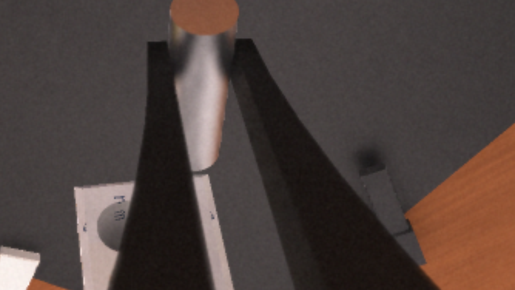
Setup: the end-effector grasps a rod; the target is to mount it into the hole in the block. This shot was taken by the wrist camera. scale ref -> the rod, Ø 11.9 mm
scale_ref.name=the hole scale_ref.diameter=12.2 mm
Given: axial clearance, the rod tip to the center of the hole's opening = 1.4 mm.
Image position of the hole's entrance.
[126, 226]
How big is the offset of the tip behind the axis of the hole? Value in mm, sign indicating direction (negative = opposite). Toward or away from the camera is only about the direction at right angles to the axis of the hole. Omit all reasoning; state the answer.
19
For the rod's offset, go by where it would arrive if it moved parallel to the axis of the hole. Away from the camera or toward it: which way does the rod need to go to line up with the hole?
toward
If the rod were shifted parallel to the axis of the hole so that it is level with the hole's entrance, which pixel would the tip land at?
[190, 151]
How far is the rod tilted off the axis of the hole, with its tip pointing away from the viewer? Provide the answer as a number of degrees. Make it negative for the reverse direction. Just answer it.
0
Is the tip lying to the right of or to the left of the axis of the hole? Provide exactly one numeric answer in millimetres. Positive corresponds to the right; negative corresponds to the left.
12
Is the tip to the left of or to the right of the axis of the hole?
right
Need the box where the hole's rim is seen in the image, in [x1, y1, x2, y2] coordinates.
[96, 200, 156, 253]
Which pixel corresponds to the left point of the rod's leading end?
[162, 146]
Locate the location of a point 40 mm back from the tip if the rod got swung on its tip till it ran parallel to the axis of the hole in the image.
[203, 17]
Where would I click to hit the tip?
[191, 147]
